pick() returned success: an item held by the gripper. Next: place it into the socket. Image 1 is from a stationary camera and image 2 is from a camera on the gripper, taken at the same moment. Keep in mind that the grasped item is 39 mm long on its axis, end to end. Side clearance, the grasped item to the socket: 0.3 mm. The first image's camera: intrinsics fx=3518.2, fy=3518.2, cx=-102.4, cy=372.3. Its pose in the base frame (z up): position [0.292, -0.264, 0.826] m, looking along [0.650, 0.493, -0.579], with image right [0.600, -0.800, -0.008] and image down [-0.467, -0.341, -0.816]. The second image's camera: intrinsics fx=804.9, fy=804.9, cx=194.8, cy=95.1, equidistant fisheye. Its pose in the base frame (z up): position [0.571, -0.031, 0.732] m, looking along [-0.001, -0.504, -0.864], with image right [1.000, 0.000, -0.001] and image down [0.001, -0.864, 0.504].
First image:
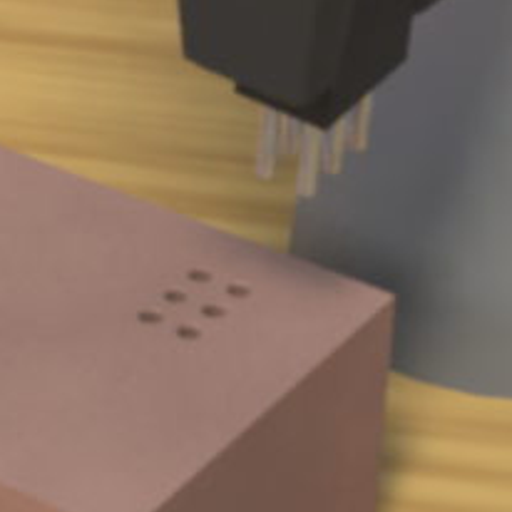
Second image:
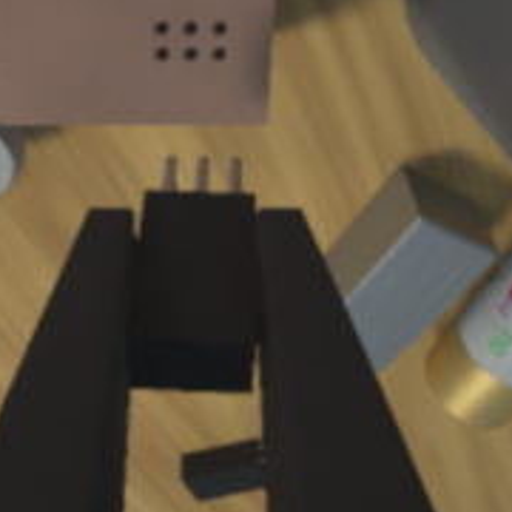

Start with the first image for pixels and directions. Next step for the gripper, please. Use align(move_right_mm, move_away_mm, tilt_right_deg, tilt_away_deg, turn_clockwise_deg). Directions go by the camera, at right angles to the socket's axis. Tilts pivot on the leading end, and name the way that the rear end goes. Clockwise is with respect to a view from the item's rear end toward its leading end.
align(-11.6, 4.5, -2, 5, 0)
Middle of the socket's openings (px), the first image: [195, 302]
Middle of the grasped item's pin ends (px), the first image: [311, 159]
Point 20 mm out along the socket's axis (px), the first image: [202, 149]
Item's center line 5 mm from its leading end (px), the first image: [315, 121]
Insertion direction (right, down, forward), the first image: [0.01, 0.82, 0.58]
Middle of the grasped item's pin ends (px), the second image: [203, 172]
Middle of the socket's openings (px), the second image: [191, 41]
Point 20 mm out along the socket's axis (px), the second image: [190, 99]
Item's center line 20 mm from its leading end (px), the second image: [197, 263]
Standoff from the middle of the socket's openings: 22 mm
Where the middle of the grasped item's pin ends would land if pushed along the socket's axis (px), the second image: [202, 102]
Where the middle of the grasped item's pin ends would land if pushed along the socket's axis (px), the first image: [299, 330]
